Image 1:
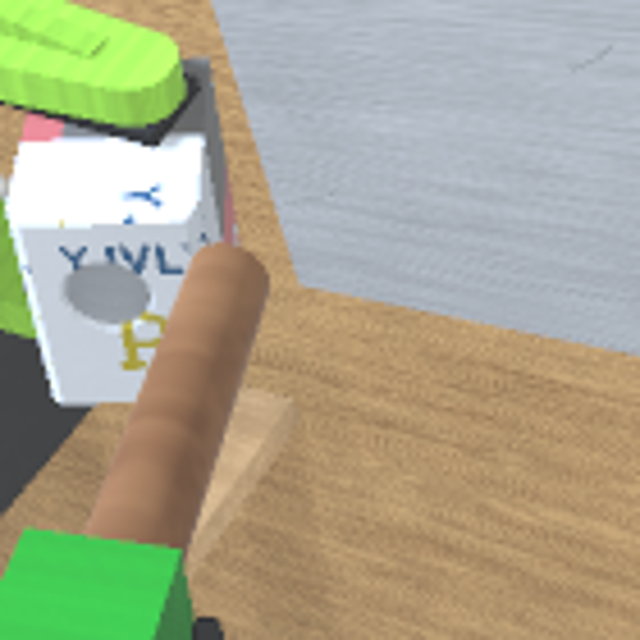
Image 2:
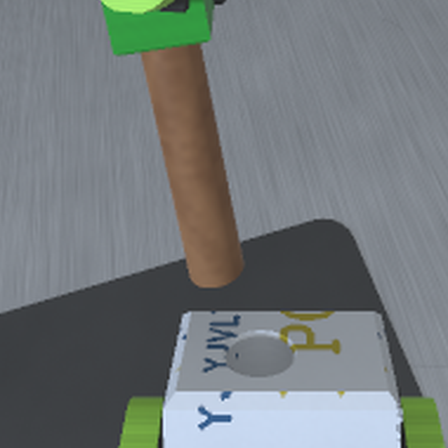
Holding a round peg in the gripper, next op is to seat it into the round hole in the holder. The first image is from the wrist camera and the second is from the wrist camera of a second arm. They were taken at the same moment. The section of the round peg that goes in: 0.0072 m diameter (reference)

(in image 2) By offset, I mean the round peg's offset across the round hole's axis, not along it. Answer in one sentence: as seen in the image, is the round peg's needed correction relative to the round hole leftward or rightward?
Its needed correction is rightward.
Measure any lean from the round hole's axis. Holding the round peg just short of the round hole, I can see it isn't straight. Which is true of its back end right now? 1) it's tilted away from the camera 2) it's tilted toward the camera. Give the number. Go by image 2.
2
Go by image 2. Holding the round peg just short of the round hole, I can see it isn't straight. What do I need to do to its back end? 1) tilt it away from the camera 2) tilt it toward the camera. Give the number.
1
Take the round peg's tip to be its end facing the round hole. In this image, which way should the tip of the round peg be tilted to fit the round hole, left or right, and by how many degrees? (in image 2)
Left, 9 degrees
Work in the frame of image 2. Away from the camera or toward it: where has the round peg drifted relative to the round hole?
Away from it
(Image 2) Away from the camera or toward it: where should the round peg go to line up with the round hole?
Toward it
